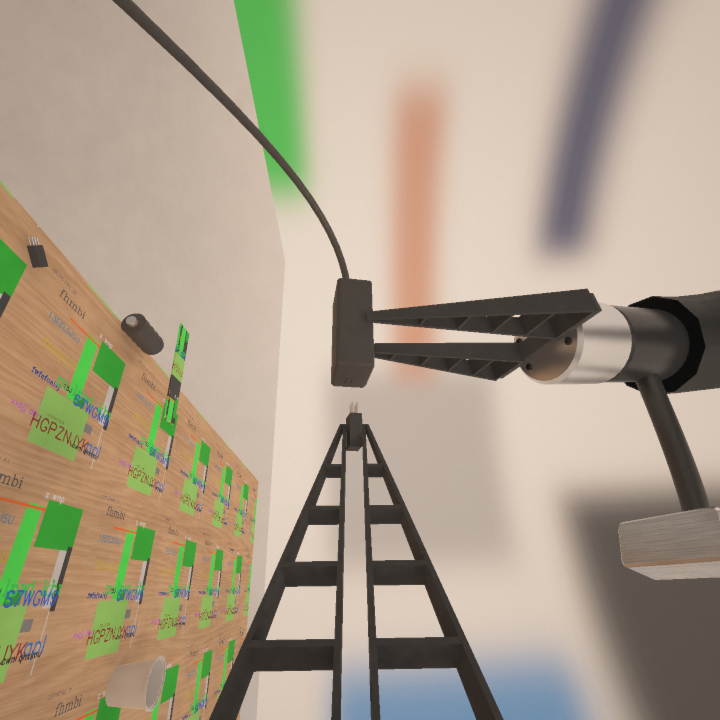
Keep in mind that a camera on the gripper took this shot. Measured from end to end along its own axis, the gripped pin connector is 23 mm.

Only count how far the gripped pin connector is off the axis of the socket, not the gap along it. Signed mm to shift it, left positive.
2.9 mm
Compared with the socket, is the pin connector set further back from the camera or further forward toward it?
Further back
